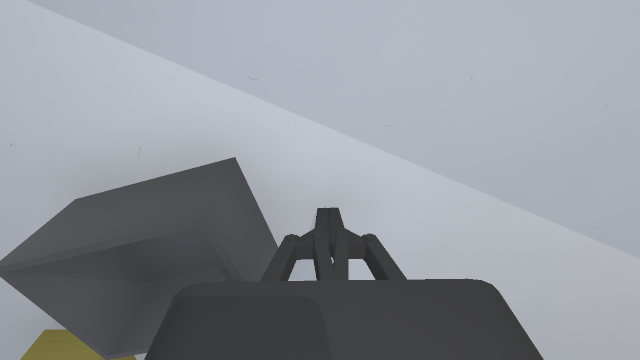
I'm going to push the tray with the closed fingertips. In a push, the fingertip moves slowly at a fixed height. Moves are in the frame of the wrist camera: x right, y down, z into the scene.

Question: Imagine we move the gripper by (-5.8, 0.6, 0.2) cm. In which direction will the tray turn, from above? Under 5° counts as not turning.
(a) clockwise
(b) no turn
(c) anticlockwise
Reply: b

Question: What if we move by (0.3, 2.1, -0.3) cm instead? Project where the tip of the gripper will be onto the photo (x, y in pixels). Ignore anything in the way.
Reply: (331, 247)
